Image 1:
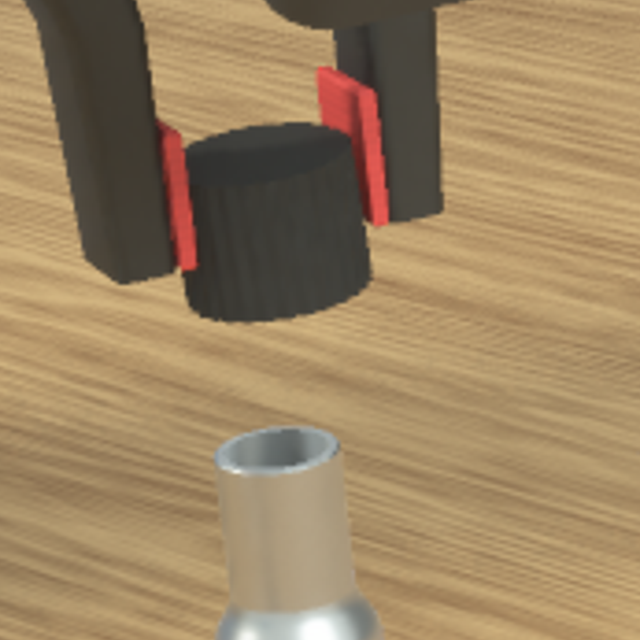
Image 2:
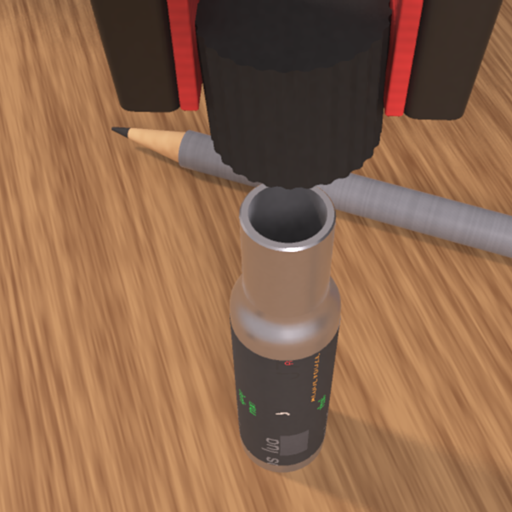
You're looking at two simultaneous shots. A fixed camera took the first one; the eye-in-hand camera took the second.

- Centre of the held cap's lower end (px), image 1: (280, 288)
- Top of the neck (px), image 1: (276, 449)
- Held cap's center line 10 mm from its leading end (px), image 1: (266, 204)
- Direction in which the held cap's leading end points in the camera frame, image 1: [0.11, 0.92, 0.38]
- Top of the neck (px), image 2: (287, 212)
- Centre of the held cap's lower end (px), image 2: (296, 127)
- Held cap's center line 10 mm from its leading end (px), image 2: (293, 58)
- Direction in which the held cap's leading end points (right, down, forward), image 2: [0.03, 0.56, 0.83]
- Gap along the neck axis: 21 mm
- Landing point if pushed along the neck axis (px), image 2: (292, 237)
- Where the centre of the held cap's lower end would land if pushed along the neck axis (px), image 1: (299, 460)

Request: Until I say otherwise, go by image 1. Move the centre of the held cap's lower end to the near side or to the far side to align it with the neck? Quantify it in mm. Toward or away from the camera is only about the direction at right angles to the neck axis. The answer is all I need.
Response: 4 mm to the far side

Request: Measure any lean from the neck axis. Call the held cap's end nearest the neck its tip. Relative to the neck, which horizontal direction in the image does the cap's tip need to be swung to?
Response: Left

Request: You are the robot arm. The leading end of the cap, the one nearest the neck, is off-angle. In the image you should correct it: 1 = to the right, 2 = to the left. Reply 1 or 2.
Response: 2
